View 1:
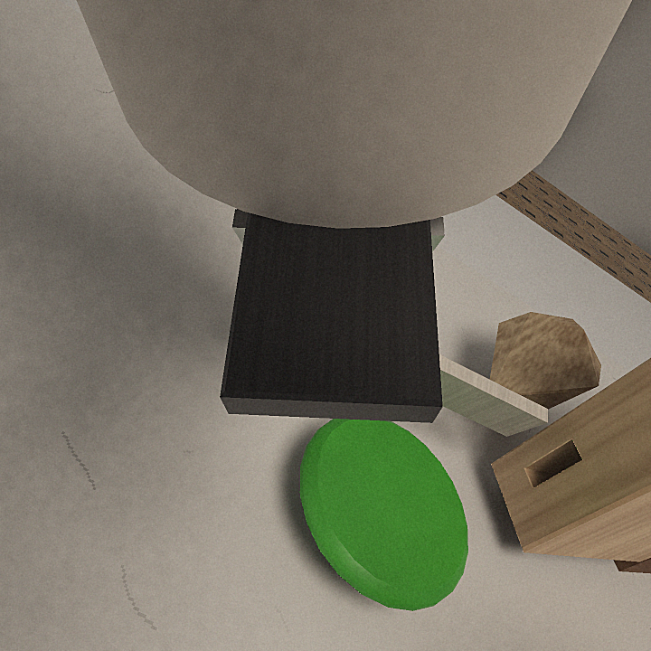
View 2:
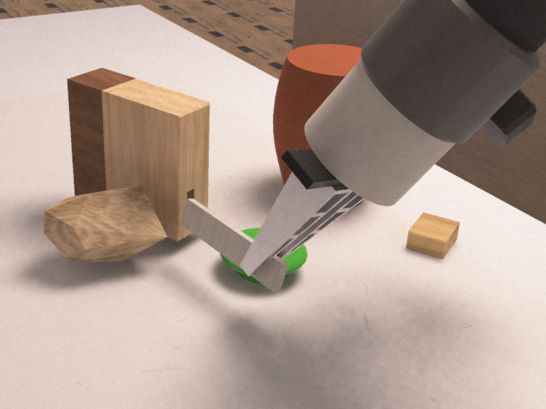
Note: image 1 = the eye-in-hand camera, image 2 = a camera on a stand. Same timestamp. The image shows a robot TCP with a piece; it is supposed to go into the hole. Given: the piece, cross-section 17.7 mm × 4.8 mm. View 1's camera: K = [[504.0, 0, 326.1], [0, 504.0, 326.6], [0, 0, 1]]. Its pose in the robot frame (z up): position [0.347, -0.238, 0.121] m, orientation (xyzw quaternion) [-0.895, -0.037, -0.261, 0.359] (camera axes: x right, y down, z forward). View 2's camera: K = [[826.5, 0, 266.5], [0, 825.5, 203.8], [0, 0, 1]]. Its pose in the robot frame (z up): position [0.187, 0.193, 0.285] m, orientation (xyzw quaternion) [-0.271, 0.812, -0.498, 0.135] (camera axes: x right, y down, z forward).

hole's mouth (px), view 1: (551, 464)
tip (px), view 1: (527, 423)
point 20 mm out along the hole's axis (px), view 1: (507, 455)
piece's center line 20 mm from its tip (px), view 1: (477, 399)
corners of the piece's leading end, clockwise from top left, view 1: (507, 423), (548, 409), (548, 423), (507, 436)
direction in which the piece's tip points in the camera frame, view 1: [0.87, 0.42, 0.25]
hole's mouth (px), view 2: (190, 204)
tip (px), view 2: (186, 211)
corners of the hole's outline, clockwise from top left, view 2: (187, 192), (194, 188), (193, 215), (187, 219)
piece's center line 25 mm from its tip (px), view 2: (210, 227)
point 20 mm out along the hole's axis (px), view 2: (215, 213)
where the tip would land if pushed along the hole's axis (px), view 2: (178, 208)
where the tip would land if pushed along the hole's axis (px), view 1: (541, 426)

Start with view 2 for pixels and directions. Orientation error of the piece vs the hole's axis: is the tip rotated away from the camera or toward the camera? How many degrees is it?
12° away

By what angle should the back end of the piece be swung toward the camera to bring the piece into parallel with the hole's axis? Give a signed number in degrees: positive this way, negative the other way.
-12

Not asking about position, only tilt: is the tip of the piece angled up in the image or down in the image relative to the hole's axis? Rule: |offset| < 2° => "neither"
up

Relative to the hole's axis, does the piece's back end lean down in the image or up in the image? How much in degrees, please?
9° down

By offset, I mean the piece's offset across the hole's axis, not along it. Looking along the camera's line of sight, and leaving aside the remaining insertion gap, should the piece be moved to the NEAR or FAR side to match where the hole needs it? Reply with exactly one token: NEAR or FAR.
FAR

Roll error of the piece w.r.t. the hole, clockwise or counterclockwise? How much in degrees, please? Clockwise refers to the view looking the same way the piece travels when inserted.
17° clockwise

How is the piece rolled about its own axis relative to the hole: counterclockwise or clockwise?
clockwise

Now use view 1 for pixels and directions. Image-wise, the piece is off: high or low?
High

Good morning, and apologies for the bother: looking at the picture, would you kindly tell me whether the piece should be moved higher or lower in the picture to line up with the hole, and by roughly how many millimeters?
Lower, by 11 mm
